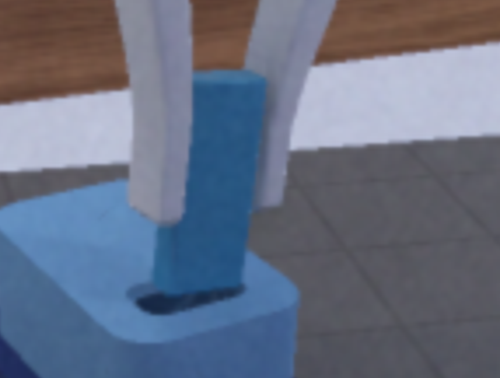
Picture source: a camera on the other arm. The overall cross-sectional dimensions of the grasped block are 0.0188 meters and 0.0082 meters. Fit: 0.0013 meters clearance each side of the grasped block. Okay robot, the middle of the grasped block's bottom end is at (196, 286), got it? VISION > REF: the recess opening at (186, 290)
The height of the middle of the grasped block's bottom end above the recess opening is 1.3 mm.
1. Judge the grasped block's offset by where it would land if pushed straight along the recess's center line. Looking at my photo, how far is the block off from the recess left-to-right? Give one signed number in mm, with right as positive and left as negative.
+2 mm
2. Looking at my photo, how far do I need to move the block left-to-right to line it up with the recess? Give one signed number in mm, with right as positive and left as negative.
-2 mm
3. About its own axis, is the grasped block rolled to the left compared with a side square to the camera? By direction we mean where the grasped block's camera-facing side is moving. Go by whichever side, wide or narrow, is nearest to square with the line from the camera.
no
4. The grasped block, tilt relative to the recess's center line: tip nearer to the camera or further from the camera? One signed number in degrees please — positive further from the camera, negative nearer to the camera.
-6
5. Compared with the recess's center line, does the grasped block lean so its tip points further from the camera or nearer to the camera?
nearer
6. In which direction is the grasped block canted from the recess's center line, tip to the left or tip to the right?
left
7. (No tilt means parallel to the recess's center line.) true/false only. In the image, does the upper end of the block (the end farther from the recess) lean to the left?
false
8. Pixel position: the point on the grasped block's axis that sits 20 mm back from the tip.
(206, 196)
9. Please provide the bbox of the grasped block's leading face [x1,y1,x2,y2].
[153, 276, 239, 296]
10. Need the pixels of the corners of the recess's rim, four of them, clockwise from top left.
(130, 291), (215, 269), (242, 289), (155, 313)
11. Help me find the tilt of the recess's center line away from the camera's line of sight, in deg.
62
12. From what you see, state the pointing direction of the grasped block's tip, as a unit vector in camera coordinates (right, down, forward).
[-0.08, 0.90, 0.43]
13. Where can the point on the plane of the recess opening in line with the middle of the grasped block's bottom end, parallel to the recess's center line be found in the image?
(196, 291)
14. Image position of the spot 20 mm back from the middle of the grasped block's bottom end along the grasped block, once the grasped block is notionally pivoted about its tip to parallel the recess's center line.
(199, 199)
